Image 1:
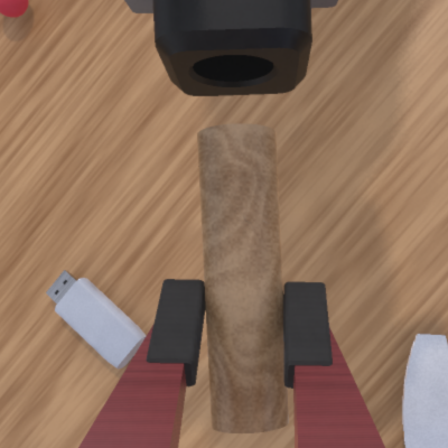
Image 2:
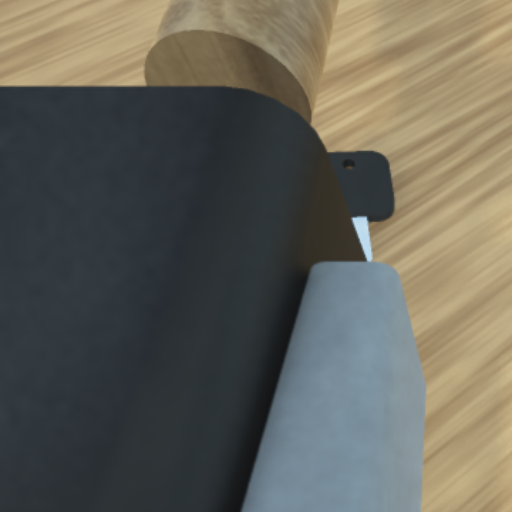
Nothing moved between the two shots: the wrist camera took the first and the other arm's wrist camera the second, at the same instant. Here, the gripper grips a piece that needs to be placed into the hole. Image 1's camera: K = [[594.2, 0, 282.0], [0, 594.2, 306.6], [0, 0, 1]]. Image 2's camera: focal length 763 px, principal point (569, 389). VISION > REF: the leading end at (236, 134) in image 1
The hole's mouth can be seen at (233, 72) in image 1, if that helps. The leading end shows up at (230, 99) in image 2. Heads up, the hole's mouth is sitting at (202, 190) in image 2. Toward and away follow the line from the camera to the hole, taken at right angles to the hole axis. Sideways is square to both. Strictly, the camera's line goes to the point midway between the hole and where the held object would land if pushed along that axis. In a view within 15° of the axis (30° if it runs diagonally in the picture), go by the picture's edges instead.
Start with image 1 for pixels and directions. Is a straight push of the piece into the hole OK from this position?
Yes. It's lined up and straight, so guide it straight in.
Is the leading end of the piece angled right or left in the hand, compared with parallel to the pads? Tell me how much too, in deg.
Left, 4 deg
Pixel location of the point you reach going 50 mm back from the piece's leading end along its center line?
(248, 389)
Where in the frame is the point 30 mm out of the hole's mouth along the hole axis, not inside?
(240, 227)
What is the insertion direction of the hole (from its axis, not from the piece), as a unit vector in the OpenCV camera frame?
[-0.05, -1.00, -0.03]
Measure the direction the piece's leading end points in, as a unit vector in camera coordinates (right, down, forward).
[-0.05, -1.00, -0.03]
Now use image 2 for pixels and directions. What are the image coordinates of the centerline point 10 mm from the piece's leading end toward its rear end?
(250, 33)
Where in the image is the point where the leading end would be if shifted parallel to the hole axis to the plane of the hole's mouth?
(202, 190)
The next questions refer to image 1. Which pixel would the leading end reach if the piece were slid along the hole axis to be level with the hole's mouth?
(233, 72)
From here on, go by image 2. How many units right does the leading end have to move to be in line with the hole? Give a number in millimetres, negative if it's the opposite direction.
0.0
